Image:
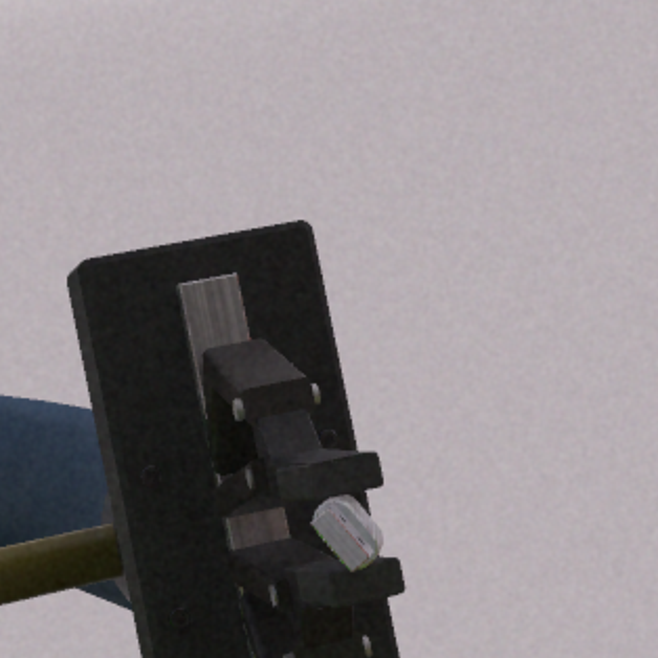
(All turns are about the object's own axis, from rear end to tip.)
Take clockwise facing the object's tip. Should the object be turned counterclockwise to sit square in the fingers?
no
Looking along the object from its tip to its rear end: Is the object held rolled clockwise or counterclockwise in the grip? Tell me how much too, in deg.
29° counterclockwise
